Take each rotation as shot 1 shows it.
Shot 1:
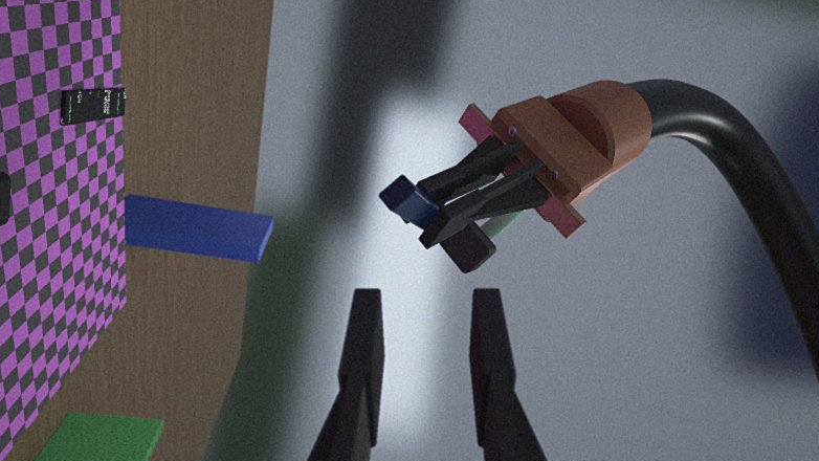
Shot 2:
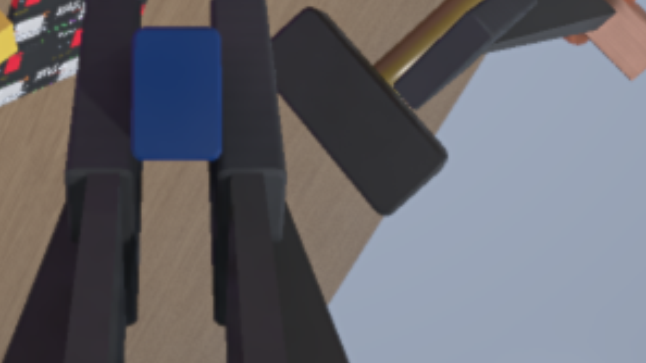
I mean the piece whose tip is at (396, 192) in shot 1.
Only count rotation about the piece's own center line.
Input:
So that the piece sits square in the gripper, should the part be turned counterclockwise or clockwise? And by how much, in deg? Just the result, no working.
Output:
0°
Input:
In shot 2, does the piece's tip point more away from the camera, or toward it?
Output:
away
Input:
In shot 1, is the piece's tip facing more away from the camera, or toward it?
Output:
toward
